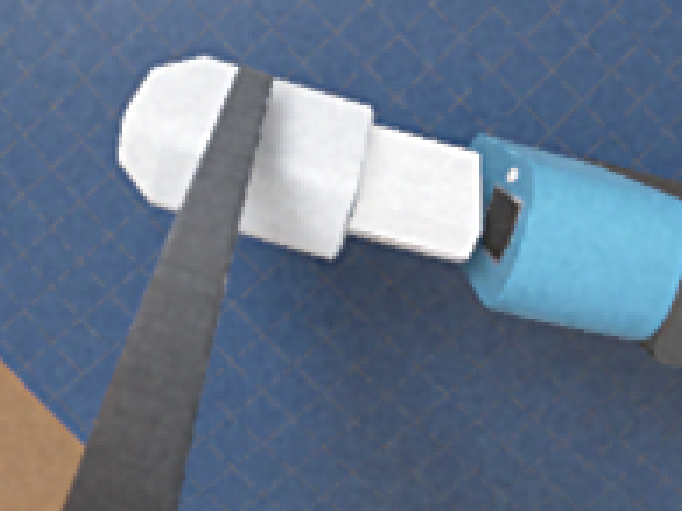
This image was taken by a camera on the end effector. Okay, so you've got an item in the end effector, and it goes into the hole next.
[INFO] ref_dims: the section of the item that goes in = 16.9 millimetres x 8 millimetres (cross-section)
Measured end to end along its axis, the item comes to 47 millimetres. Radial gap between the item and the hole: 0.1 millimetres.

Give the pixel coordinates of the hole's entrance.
[498, 223]

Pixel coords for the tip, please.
[471, 212]

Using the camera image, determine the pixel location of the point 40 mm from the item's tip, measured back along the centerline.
[182, 129]

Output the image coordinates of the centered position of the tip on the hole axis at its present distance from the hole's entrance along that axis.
[471, 216]

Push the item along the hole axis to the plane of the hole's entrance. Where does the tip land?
[498, 219]

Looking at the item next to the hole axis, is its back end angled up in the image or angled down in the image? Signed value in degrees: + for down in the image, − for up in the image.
1.1

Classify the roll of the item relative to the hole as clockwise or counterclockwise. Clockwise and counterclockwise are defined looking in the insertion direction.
clockwise

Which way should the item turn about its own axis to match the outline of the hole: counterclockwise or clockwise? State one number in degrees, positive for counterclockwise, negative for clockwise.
29.2
